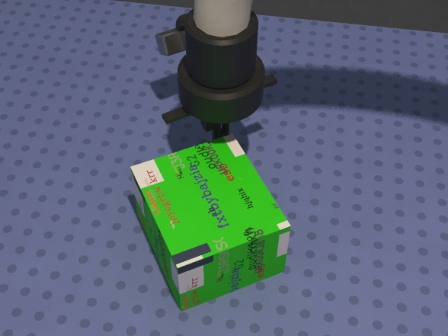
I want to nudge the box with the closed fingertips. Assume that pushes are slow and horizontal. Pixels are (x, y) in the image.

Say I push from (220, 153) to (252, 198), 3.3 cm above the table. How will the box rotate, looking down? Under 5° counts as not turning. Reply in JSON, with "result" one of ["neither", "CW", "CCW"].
{"result": "CW"}
